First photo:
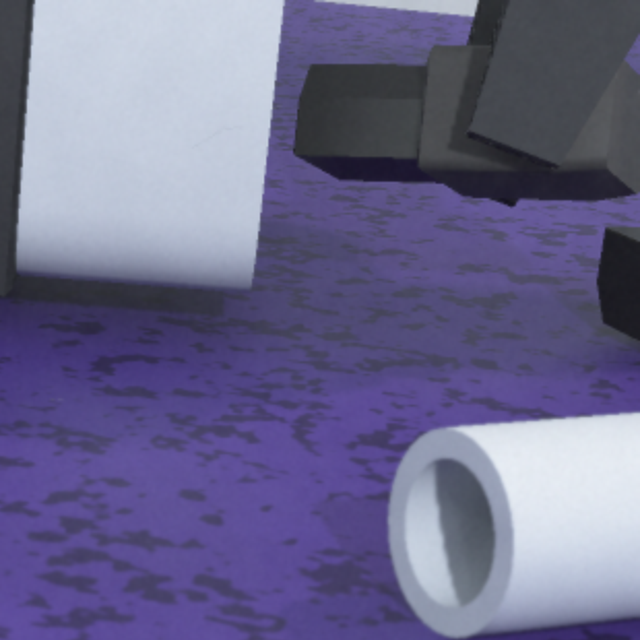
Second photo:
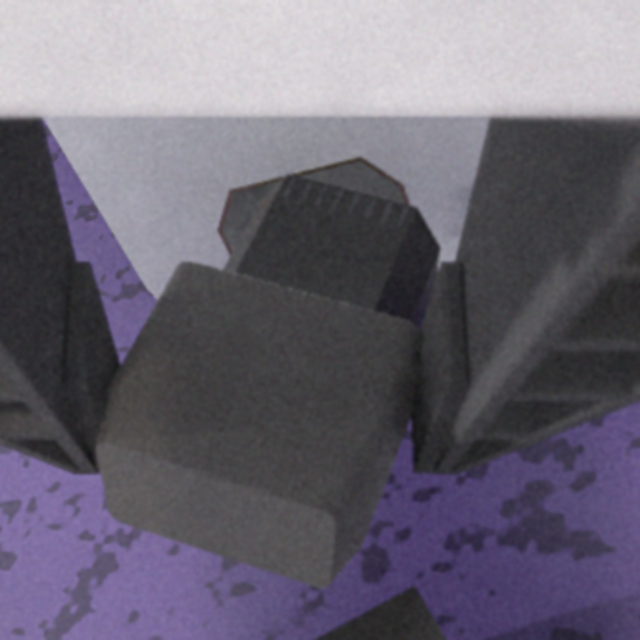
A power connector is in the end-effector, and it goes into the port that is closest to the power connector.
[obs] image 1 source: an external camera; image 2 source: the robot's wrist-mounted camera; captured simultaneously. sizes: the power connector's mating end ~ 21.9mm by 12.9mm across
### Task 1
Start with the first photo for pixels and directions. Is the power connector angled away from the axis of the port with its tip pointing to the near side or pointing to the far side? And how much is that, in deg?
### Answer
20° to the far side
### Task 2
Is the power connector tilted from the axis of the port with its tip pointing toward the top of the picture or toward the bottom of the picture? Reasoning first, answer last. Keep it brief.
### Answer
Tip at [320, 121]
30 mm back along its center line: [539, 125]
If it were straight, that would be at [541, 137]
The difference has a component of 11.1 px toward the top of the picture
At about 7.56 px/mm, that's 11.1 / 7.56 = 1.5 mm
Its rear end leans asin(1.5 / 30) = 3° that way, so its tip points toward the bottom of the picture
Answer: down
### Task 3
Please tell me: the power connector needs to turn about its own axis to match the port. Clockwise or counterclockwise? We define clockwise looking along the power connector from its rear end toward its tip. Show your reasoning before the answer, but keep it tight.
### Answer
Across its tip, its midline runs from [315, 168] to [325, 74]
Matched to the port, that would run from [320, 168] to [321, 74]
So it's rolled about 19° clockwise
Answer: counterclockwise
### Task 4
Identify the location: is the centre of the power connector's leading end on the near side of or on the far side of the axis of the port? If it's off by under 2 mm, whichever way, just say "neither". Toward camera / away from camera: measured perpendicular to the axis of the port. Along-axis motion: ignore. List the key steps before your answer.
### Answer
The first photo: tip at [320, 121], port at [260, 152]
The second photo: tip at [349, 230], port at [312, 216]
Let g be the gap along the axis, d the offset away from the first photo's camera, and s the offset downward in the first photo
s ≈ -4.8 mm
In the first photo it looks 7.7 mm out along the axis: 1.0 g - 0.03 d = 7.7
In the second photo it looks 4.2 mm across the axis (right is positive): 0.99 d + 0.1 s = 4.2
Solving: g = 7.8 mm, d = 4.7 mm
Answer: far side
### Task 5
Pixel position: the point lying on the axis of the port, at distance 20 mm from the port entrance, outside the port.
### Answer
[408, 163]
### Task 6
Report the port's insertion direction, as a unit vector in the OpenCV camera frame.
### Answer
[-0.99, -0.10, 0.12]
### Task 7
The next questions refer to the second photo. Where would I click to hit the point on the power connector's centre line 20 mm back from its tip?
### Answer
[290, 356]
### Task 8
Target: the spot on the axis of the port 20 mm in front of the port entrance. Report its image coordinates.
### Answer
[315, 341]
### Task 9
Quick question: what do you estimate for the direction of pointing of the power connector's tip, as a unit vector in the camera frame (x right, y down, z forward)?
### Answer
[0.35, -0.77, 0.54]
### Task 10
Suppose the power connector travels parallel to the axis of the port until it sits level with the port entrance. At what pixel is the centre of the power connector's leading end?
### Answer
[346, 183]
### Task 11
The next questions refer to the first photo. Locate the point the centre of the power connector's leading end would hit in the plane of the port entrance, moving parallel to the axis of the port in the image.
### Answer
[263, 117]
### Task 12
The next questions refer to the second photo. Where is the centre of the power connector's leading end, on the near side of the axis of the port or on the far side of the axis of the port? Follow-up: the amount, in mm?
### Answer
5.1 mm to the near side
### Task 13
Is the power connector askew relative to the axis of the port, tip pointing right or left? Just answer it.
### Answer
right
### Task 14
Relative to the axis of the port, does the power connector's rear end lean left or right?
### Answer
left
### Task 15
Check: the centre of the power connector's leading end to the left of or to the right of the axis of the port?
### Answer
right
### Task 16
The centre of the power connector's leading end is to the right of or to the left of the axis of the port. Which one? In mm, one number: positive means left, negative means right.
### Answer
-4.3
